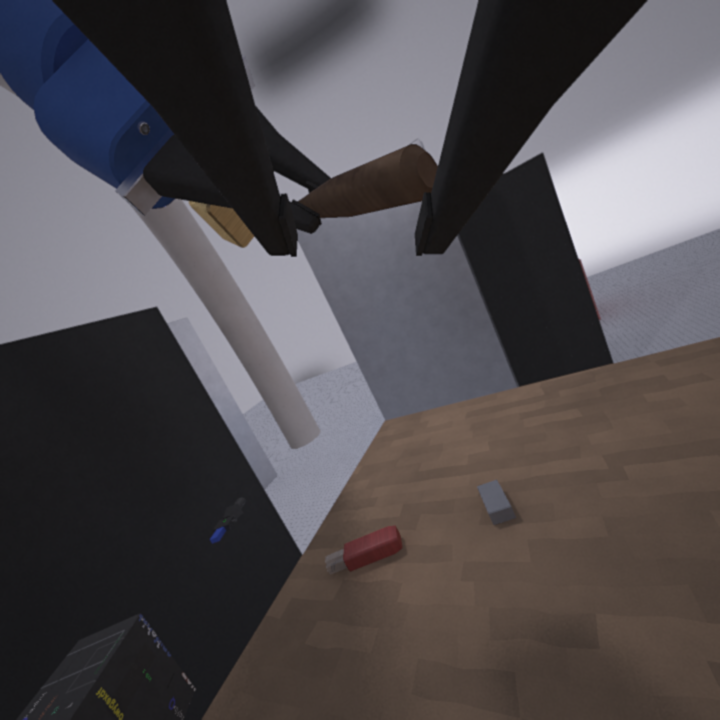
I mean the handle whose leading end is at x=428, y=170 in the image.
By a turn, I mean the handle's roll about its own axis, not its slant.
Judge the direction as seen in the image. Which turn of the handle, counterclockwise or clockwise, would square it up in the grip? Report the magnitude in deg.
clockwise, 4 degrees

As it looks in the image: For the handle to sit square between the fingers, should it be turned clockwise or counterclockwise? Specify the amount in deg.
clockwise, 4 degrees

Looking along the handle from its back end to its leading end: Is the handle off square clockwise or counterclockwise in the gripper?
clockwise
